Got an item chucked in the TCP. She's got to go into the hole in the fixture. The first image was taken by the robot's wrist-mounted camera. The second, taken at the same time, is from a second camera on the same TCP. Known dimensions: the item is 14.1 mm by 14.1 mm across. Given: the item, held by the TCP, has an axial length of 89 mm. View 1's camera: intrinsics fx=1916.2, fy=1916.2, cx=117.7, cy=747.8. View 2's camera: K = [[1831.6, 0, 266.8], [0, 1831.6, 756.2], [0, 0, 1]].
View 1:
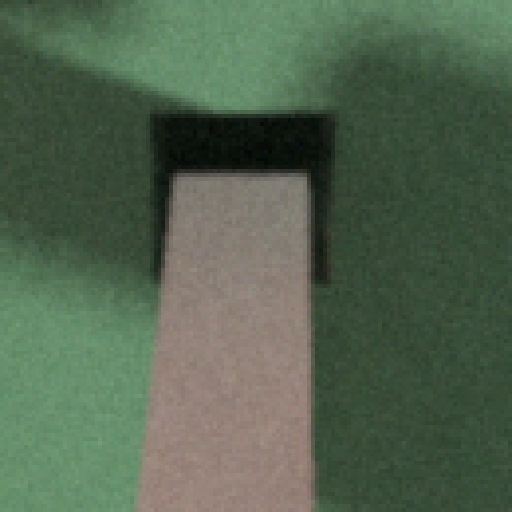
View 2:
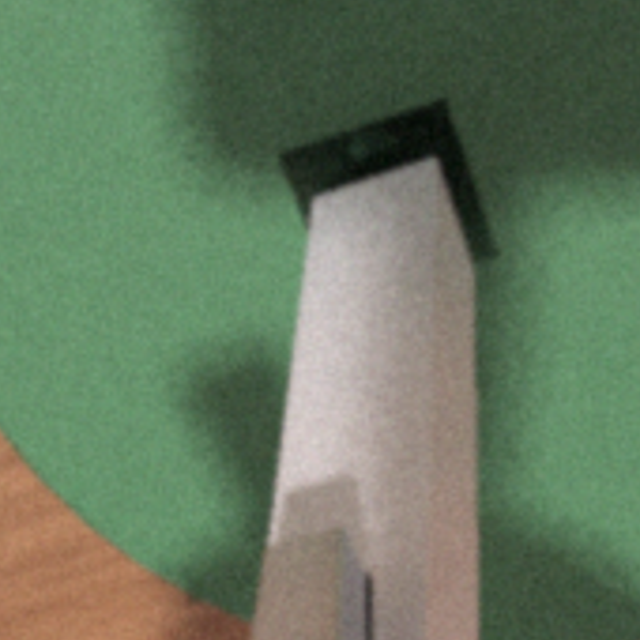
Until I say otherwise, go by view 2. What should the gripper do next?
It's lined up and straight, so push it straight in.
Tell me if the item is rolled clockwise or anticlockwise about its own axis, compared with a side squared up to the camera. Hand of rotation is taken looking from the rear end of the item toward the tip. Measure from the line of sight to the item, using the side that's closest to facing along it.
Anticlockwise
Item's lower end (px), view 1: (240,237)
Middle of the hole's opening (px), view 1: (241,200)
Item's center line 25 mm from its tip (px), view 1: (234,347)
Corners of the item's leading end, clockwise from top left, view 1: (175,174), (307,175), (303,297), (175,296)
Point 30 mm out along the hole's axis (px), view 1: (237,325)
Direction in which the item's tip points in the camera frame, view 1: [0.07, -0.64, 0.77]
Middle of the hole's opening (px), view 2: (389,205)
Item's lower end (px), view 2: (394,233)
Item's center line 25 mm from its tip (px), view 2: (388,346)
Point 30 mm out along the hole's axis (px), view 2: (379,335)
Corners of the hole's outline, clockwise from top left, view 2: (277,154), (446,96), (498,256), (337,306)
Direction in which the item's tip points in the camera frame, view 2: [0.08, -0.67, 0.74]
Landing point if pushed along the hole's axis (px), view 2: (396,203)
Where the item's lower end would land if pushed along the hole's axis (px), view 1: (241,208)
